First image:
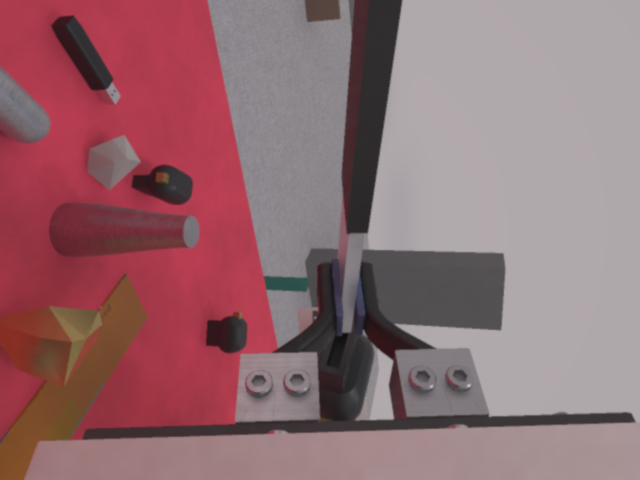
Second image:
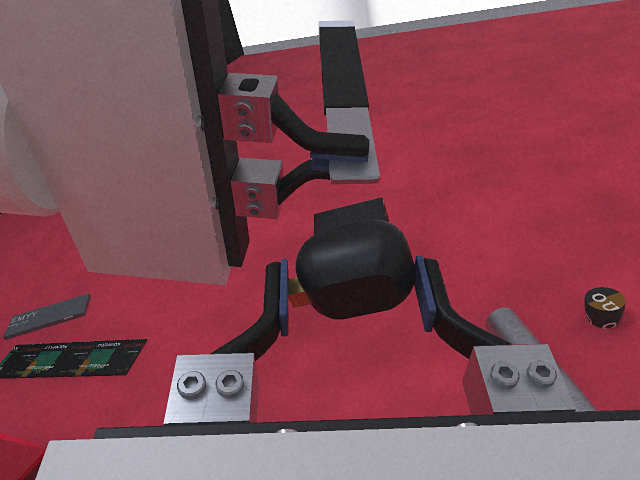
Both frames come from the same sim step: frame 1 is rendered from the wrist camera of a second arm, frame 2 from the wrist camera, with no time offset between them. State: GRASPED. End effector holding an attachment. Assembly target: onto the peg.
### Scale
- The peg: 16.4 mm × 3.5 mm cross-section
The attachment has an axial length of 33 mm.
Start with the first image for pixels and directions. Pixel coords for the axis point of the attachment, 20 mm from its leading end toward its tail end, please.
(336, 370)

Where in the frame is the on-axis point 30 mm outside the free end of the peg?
(337, 354)

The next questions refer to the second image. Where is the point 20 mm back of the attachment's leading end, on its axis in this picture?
(355, 262)

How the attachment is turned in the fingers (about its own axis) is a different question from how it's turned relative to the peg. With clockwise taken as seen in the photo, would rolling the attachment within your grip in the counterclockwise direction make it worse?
Yes

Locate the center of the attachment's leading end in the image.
(351, 215)

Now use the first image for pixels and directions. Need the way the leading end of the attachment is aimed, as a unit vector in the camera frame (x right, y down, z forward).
[0.01, -0.65, -0.76]

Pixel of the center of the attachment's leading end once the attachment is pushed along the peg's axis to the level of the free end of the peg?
(342, 316)

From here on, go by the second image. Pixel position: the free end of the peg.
(355, 181)

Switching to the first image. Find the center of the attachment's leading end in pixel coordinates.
(339, 342)

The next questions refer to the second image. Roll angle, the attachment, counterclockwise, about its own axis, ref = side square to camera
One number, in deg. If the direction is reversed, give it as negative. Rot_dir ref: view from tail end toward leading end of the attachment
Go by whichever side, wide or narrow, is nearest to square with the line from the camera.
12

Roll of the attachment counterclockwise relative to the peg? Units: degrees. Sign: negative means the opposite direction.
18

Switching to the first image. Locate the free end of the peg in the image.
(342, 308)

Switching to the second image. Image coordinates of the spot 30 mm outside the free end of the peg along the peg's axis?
(363, 245)

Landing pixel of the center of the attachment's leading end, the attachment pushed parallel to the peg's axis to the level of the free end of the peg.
(347, 182)

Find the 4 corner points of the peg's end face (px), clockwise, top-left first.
(333, 179), (377, 179), (377, 183), (333, 183)

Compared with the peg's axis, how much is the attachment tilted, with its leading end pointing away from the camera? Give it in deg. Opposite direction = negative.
1

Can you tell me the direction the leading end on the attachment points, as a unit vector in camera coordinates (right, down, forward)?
[-0.01, -0.69, 0.73]
